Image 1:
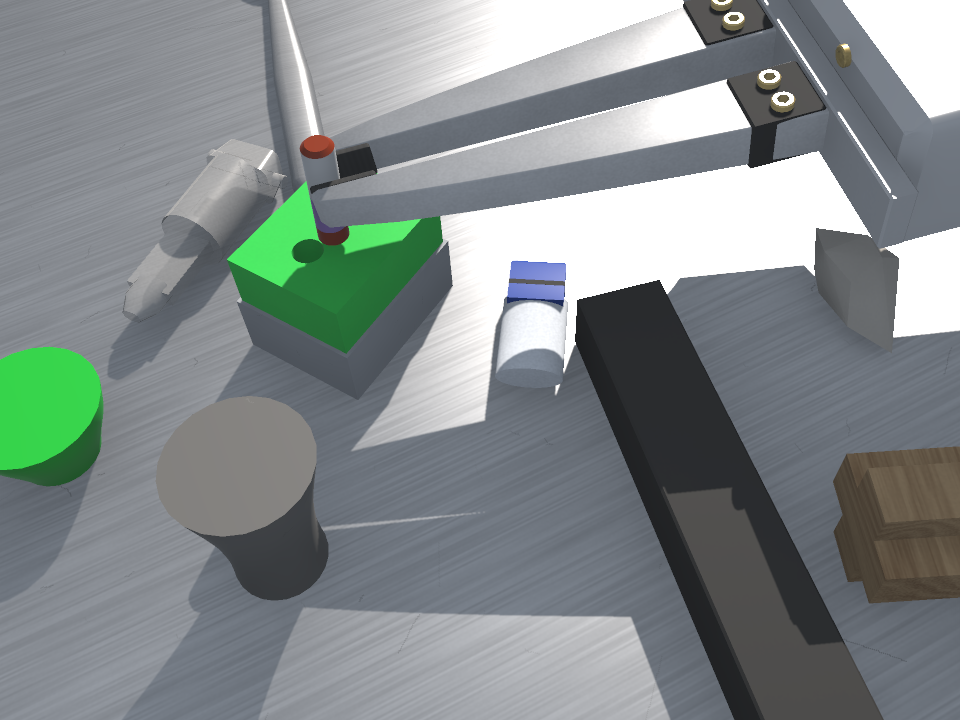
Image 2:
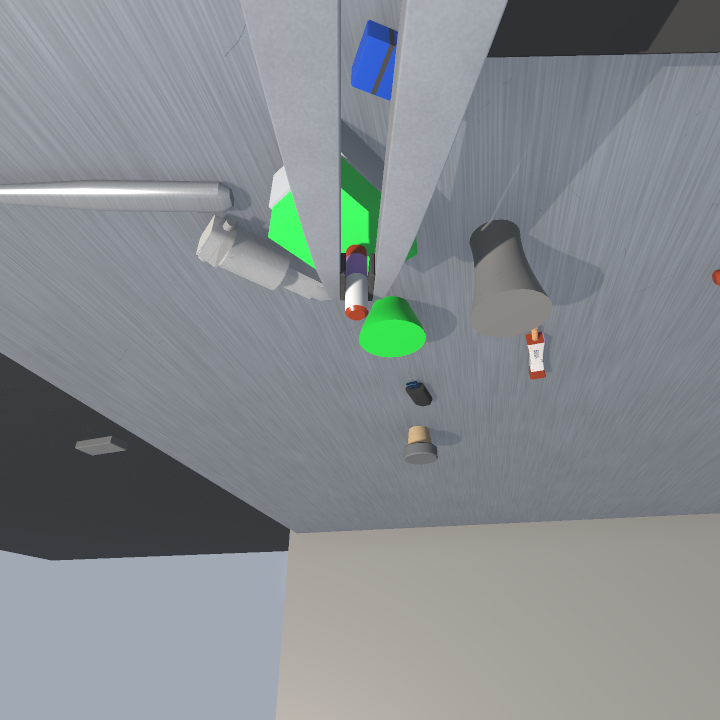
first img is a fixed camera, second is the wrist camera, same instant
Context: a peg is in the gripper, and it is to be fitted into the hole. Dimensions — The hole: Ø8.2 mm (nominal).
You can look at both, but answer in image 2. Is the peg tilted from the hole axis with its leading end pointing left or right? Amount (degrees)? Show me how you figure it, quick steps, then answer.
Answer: Leading end at (356, 250)
30 mm back along its center line: (356, 312)
If it were straight, that would be at (356, 314)
The difference has a component of 0.6 px right
At about 2.96 px/mm, that's 0.6 / 2.96 = 0.2 mm
Its back end leans asin(0.2 / 30) = 0° that way
So: 0°

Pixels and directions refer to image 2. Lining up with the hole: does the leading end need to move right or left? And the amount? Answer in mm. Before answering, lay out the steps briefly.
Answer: Leading end at (356, 250), hole at (359, 260)
Gap along the axis ≈ 1.9 mm
Pushed straight in, it lands at (356, 246)
Its miss has a component of 2.7 px left
Scale that way ≈ 2.62 px/mm
Offset = 2.7 / 2.62 = 1.0 mm
So: 1.0 mm right

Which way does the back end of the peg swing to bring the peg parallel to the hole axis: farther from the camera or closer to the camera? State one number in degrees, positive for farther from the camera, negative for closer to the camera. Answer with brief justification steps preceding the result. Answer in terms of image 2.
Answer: If it were straight, the peg would be seen about 45° from end-on
It's seen about 43° from end-on
Its back end leans 45 - 43 = 2° closer to the camera, so its leading end points farther from the camera
So: 2

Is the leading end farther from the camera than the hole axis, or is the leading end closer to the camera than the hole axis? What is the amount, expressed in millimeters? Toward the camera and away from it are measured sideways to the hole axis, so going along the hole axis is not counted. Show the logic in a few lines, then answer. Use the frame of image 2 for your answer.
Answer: Image 2: leading end at (356, 250), hole at (359, 260)
Image 1: leading end at (334, 237), hole at (307, 251)
Let g be the gap along the axis, d the offset away from image 2's camera, and s the offset to the right in image 2
s ≈ -1.0 mm
In image 2 it looks -3.7 mm out along the axis: 0.72 g + 0.69 d = -3.7
In image 1 it looks 7.3 mm across the axis (right is positive): -1.0 d - 0.06 s = 7.3
Solving: g = 1.8 mm, d = -7.2 mm
So: 7.2 mm closer
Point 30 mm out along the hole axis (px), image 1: (283, 162)
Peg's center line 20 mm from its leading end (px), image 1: (323, 178)
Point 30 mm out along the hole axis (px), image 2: (359, 322)
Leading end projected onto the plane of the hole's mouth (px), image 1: (335, 242)
